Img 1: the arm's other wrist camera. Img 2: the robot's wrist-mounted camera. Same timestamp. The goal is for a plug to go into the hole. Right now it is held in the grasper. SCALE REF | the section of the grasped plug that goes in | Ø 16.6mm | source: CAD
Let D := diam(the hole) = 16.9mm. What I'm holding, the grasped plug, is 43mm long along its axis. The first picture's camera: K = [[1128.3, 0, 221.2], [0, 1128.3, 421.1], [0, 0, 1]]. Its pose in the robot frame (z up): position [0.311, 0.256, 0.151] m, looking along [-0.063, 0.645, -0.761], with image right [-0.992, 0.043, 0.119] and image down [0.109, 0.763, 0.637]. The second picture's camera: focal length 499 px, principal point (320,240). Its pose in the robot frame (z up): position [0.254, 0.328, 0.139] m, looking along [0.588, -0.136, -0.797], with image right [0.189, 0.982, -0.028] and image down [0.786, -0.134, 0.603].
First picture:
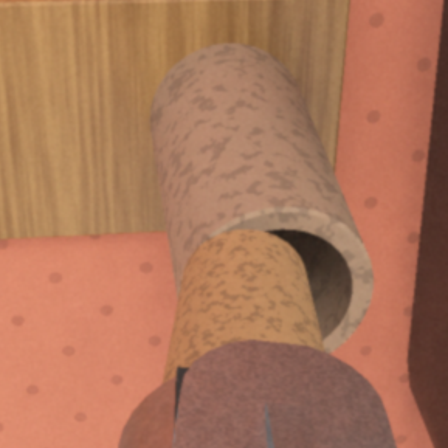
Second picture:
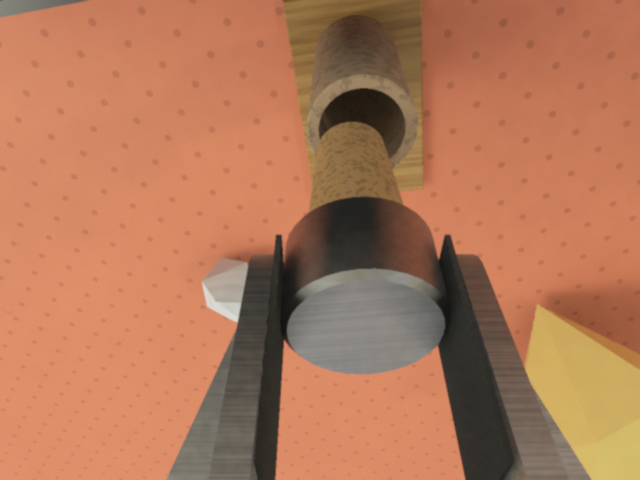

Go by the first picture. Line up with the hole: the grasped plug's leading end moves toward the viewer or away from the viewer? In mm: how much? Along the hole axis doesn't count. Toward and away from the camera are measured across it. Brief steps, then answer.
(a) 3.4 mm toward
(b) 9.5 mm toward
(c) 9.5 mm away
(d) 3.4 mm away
The first picture: tip at (244,283), hole at (277,296)
The second picture: tip at (351,151), hole at (361,130)
Let g be the gap along the axis, d the offset away from the first picture's camera, and s the offset to the right in the first picture
s ≈ -3.1 mm
In the first picture it looks -2.3 mm out along the axis: 0.57 g + 0.82 d + 0.02 s = -2.3
In the second picture it looks -2.5 mm across the axis (right is positive): 0.97 d - 0.25 s = -2.5
Solving: g = 0.9 mm, d = -3.4 mm
So: d
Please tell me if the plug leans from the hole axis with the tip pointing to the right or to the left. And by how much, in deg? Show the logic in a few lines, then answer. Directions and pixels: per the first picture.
Tip at (244,283)
10 mm back along its center line: (245,338)
If it were straight, that would be at (257,337)
The difference has a component of 11.8 px to the left
At about 9.94 px/mm, that's 11.8 / 9.94 = 1.2 mm
Its back end leans asin(1.2 / 10) = 7° that way, so its tip points to the right
So: 7 deg right
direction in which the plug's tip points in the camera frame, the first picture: [0.00, -0.65, 0.76]
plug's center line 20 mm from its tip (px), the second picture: (356,218)
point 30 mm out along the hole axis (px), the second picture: (369,218)
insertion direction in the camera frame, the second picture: [0.03, -0.60, 0.80]
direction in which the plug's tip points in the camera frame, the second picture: [0.00, -0.69, 0.72]
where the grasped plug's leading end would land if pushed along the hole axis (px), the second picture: (350,149)
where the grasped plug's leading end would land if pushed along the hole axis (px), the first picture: (243,278)
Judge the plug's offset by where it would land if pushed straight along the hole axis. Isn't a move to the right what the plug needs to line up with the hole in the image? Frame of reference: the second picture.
Yes
